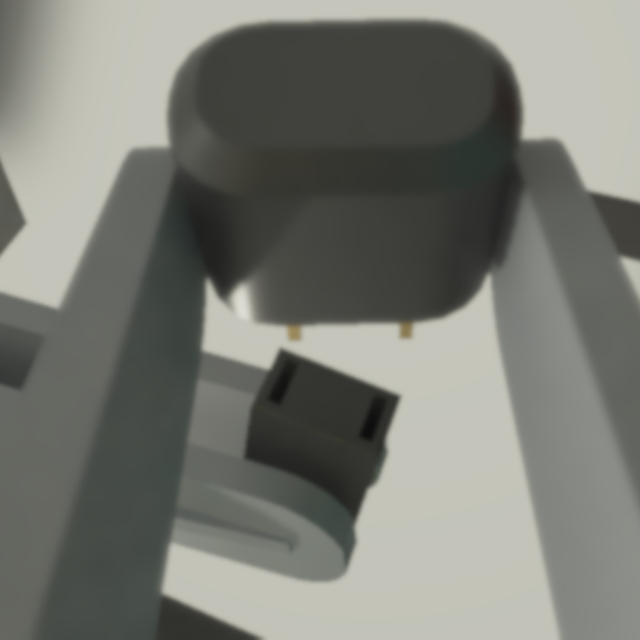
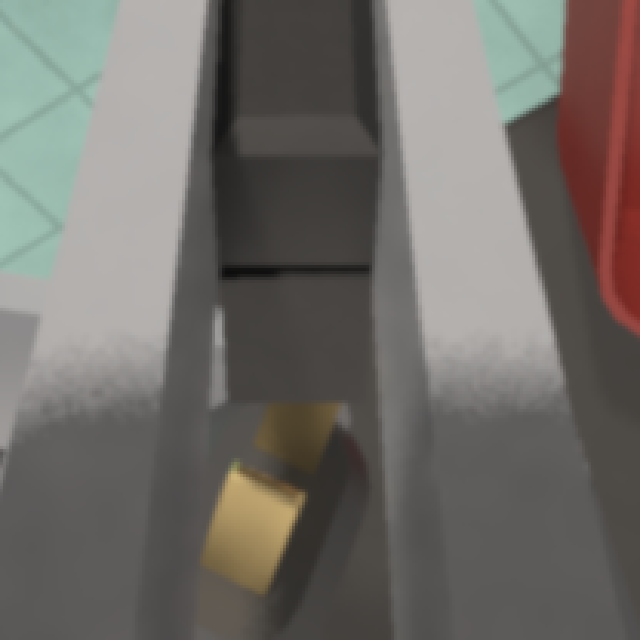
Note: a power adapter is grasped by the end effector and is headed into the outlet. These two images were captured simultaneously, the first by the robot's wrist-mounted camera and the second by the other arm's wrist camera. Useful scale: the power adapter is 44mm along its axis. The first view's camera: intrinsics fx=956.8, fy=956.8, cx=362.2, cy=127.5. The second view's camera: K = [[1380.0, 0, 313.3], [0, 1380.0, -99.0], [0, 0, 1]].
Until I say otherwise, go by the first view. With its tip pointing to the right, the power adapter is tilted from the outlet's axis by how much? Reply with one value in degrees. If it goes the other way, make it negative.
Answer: 6.5
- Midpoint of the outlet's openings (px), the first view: [328, 399]
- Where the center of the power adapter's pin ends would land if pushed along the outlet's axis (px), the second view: [295, 294]
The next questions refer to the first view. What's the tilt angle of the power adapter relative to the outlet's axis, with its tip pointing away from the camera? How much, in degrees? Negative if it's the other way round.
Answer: 11.1
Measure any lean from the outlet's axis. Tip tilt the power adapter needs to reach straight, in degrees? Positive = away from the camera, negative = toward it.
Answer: -11.1°
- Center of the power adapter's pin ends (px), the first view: [349, 316]
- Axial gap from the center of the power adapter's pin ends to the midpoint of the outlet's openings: 19.4 mm
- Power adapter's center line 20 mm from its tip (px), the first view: [348, 231]
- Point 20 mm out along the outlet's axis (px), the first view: [349, 313]
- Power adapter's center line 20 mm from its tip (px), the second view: [250, 540]
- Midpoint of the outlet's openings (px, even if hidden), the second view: [295, 295]
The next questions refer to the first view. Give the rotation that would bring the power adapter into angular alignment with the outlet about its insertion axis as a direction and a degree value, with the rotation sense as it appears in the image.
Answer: clockwise 21.7 deg
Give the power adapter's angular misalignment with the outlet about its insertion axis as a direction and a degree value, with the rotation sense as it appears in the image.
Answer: anticlockwise 21.7 deg
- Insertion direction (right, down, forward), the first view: [-0.15, 0.70, 0.70]
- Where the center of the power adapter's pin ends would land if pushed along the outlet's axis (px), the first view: [328, 399]
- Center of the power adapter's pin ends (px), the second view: [294, 420]
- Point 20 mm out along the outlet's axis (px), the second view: [294, 425]
